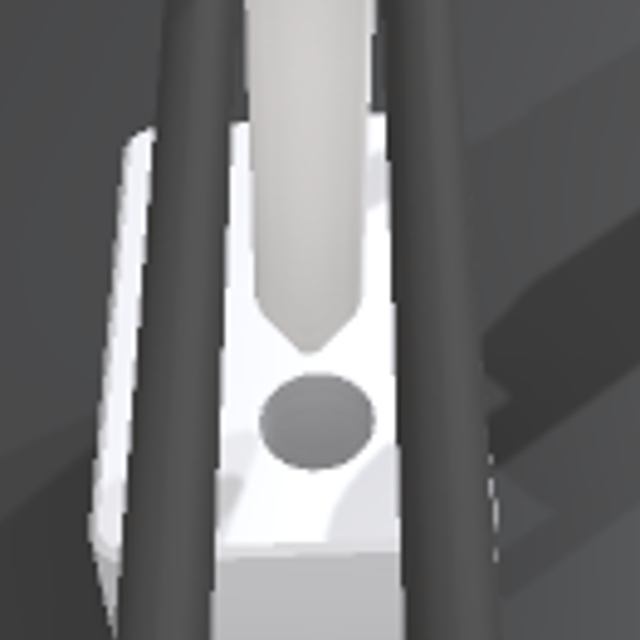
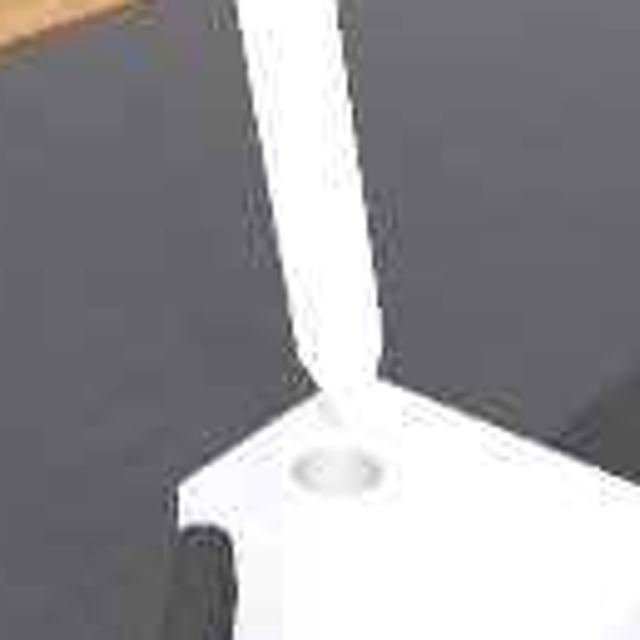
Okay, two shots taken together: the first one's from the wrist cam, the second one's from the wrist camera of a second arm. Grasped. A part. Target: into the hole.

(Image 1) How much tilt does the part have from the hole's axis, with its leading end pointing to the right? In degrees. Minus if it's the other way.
-4
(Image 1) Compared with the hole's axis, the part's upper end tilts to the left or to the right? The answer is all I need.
Right
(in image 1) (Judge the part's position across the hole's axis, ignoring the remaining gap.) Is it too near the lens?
No
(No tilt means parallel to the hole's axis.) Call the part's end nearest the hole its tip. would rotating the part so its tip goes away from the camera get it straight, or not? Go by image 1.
no
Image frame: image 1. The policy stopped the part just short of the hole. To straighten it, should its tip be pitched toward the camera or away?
Its tip should be pitched toward the camera.
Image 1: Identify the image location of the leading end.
[308, 343]
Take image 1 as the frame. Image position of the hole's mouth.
[316, 420]
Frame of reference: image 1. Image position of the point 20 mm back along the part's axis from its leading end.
[308, 227]
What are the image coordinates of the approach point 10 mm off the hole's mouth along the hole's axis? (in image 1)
[309, 357]
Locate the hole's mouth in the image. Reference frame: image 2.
[337, 470]
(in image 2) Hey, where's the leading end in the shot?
[351, 413]
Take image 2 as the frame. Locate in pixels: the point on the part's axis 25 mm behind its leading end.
[323, 238]
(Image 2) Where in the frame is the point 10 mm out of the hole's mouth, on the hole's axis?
[338, 407]
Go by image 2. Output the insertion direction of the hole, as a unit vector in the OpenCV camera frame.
[-0.02, 0.81, 0.59]
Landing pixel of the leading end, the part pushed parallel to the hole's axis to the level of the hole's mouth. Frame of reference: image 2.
[349, 475]
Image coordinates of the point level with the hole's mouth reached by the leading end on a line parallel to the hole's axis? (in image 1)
[315, 404]
